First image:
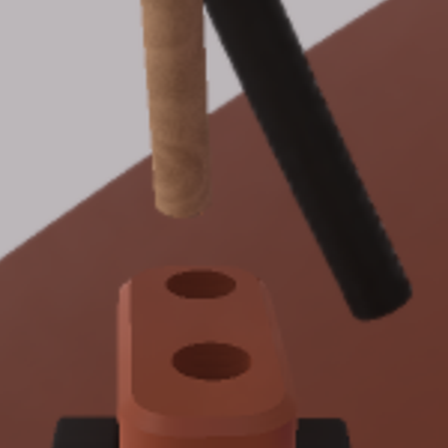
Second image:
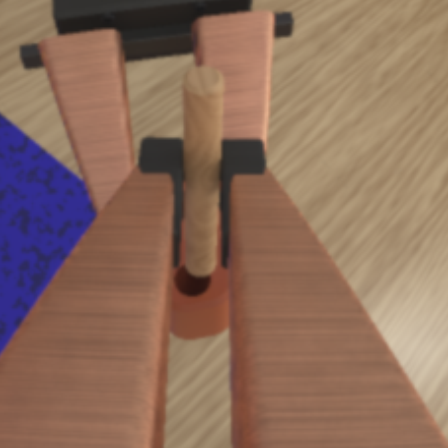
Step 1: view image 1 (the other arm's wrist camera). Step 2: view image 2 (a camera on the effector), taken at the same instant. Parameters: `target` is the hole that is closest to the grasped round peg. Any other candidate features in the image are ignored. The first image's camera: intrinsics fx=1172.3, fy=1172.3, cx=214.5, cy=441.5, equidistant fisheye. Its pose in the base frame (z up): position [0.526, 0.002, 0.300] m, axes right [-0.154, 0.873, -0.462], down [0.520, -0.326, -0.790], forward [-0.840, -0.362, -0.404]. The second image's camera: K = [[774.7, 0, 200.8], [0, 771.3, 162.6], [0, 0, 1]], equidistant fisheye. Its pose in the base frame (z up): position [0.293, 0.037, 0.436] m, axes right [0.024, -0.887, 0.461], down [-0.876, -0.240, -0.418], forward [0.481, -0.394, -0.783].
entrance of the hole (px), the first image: (200, 284)
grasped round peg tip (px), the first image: (184, 207)
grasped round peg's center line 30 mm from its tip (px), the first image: (172, 13)
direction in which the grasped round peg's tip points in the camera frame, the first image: [0.04, 0.75, 0.66]
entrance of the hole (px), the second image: (192, 279)
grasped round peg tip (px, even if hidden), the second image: (200, 265)
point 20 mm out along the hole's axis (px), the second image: (190, 253)
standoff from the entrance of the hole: 0.012 m
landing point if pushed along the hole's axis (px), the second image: (201, 280)
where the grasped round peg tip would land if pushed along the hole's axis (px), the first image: (184, 282)

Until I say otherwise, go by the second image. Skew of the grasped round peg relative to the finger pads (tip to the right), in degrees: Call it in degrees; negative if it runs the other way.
0

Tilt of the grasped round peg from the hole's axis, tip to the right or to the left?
left

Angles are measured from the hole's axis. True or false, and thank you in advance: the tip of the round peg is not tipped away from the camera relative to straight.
True

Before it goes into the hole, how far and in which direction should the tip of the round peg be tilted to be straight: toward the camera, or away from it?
9° away from the camera

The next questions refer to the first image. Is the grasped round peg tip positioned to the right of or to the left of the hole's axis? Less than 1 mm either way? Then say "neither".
left

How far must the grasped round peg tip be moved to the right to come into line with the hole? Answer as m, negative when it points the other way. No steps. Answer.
0.002
